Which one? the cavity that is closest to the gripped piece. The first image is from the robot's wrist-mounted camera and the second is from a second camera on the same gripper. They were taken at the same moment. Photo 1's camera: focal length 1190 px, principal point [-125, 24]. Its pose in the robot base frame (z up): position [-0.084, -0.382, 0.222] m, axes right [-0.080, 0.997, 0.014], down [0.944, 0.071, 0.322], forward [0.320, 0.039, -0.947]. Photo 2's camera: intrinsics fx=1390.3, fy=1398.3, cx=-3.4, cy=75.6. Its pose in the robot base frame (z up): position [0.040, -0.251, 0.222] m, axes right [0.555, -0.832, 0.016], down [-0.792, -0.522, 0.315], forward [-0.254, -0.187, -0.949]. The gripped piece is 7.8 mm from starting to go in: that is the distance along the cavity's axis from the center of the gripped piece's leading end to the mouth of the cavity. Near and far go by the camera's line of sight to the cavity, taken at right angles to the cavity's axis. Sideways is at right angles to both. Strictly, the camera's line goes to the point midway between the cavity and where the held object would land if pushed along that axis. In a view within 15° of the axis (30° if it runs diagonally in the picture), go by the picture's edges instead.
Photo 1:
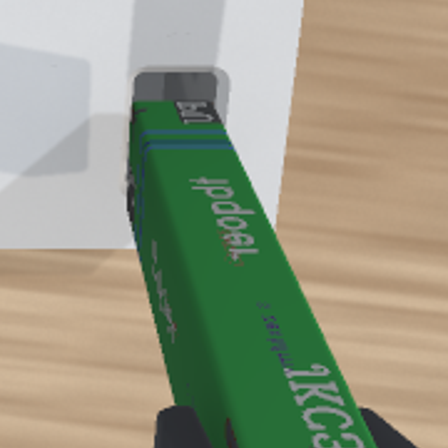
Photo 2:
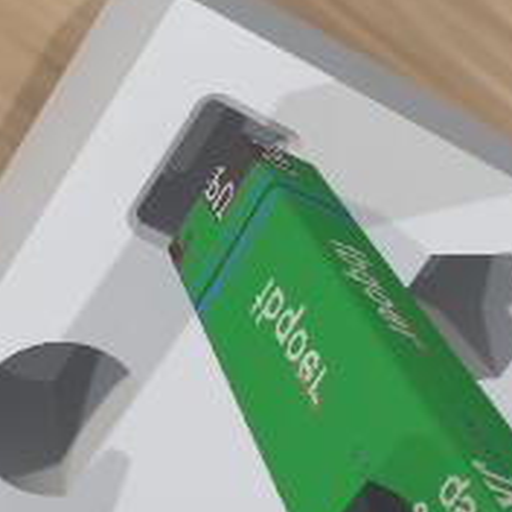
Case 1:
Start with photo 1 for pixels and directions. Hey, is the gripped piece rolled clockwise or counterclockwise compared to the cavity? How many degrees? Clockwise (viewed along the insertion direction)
2.2° counterclockwise
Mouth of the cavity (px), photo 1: [173, 134]
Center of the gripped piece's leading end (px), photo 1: [169, 158]
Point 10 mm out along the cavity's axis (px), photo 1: [189, 159]
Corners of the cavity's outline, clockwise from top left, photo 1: [136, 75], [221, 75], [209, 191], [127, 191]
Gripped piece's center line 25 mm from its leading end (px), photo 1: [195, 232]
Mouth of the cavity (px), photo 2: [213, 184]
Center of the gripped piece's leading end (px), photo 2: [241, 210]
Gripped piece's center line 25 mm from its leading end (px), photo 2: [295, 301]
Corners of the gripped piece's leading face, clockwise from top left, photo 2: [238, 129], [319, 166], [244, 287], [164, 252]
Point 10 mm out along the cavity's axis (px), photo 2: [225, 212]
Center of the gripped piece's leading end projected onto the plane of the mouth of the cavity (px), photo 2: [231, 188]
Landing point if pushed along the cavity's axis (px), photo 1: [158, 138]
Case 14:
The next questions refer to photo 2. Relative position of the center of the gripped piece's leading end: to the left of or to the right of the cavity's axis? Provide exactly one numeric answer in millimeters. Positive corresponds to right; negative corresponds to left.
2
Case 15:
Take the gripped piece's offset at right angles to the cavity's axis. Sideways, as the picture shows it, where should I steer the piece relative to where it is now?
Further left
